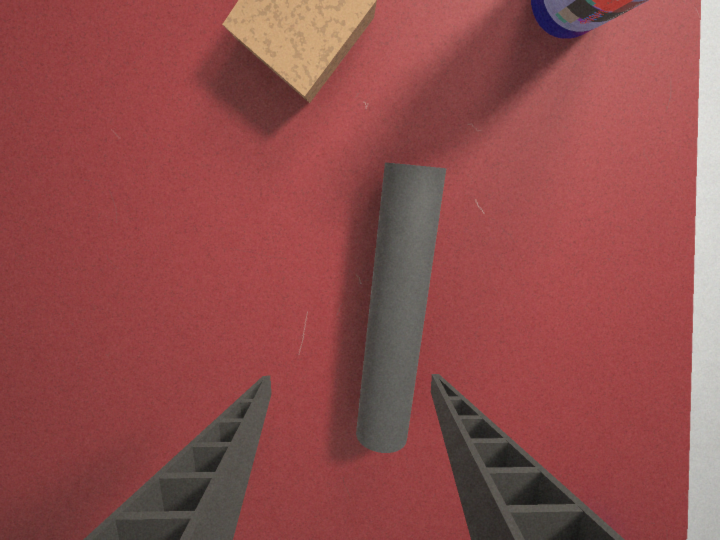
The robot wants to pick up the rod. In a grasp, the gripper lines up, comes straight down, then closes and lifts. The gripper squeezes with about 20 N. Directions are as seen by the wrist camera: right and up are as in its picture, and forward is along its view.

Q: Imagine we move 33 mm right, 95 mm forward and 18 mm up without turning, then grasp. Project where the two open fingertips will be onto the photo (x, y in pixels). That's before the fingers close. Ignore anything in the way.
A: [354, 315] and [456, 314]

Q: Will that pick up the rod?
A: Yes

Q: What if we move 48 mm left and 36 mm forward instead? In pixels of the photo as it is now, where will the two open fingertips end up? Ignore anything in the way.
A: [191, 364] and [324, 363]

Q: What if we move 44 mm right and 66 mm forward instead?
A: [372, 352] and [487, 351]
